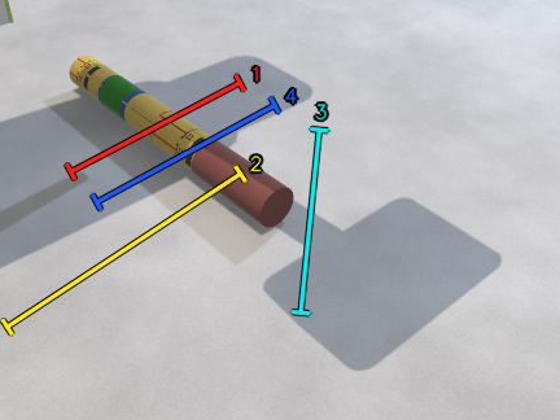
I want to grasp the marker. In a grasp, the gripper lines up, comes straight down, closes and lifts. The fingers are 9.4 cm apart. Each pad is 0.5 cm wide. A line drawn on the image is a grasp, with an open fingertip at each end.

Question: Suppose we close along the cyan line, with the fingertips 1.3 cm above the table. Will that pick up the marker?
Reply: No
